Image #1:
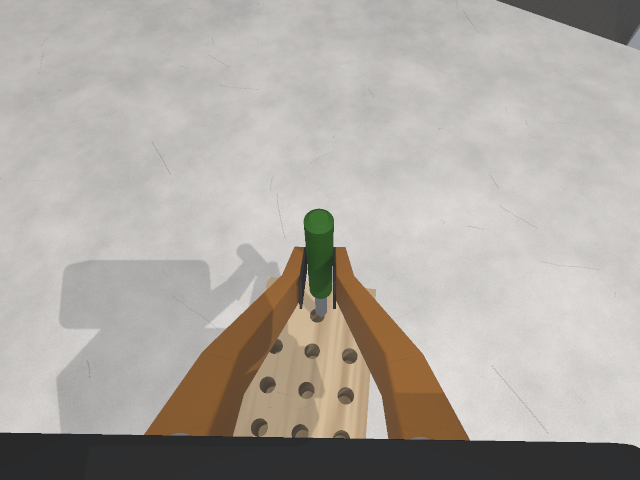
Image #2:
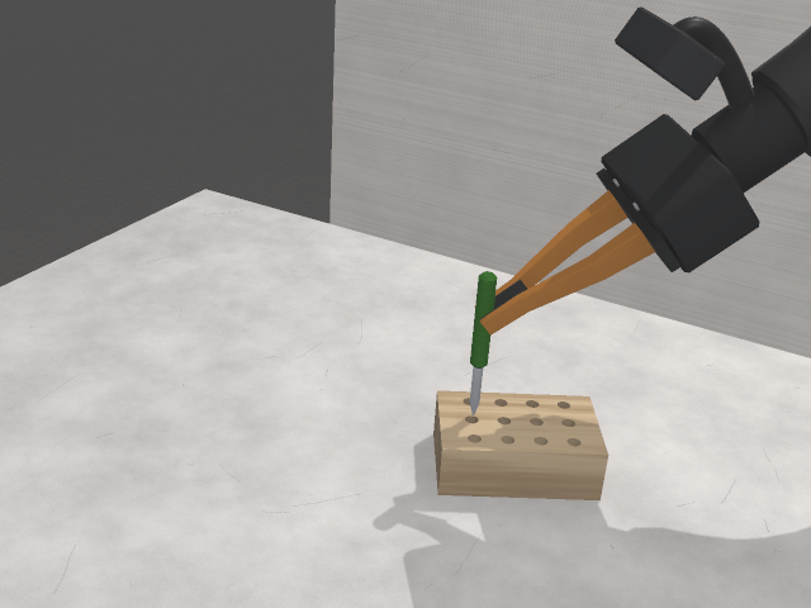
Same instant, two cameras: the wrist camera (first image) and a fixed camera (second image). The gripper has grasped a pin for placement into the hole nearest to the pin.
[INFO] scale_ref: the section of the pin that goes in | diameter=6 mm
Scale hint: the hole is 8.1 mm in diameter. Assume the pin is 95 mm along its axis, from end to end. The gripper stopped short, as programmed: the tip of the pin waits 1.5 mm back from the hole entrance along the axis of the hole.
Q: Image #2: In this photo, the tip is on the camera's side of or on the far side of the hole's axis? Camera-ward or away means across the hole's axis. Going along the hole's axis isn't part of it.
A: far side
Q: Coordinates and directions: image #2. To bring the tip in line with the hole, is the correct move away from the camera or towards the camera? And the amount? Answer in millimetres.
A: 2.6 mm towards
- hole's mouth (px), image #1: (317, 315)
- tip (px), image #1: (321, 316)
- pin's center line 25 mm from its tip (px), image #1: (321, 298)
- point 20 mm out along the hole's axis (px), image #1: (316, 301)
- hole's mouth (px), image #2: (471, 419)
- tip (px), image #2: (473, 415)
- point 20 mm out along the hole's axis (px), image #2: (474, 391)
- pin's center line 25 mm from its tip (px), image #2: (476, 379)
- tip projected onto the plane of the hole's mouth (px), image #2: (472, 417)
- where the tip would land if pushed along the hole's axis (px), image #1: (321, 317)
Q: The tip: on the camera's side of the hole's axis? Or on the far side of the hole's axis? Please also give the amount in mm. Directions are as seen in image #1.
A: 1.2 mm to the camera's side
